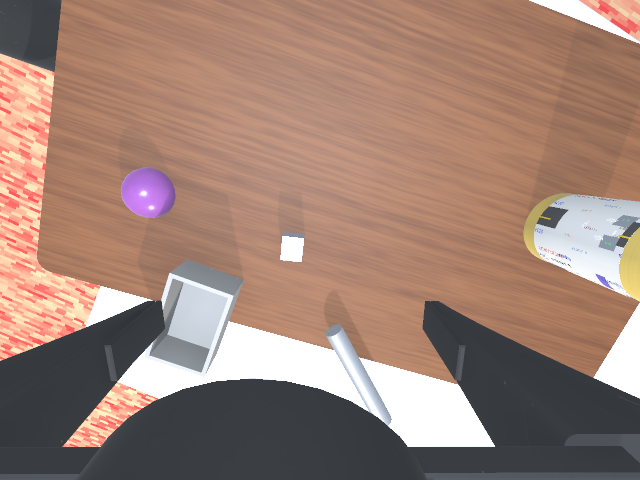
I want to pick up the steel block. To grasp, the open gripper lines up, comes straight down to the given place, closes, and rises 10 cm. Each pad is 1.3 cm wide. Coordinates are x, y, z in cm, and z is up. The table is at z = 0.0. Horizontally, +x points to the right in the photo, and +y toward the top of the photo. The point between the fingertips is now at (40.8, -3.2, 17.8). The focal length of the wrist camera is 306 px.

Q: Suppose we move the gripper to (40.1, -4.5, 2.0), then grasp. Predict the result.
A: The fingers miss it, and close on air.

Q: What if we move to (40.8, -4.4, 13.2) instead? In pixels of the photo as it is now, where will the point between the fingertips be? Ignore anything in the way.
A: (300, 295)

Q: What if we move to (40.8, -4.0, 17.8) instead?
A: (294, 330)

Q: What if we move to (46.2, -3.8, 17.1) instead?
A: (416, 319)

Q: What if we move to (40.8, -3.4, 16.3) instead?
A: (296, 302)

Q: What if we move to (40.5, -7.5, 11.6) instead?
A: (297, 330)

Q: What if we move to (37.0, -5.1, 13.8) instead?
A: (231, 312)

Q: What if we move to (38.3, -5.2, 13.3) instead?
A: (256, 309)

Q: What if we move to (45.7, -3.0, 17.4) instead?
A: (408, 306)
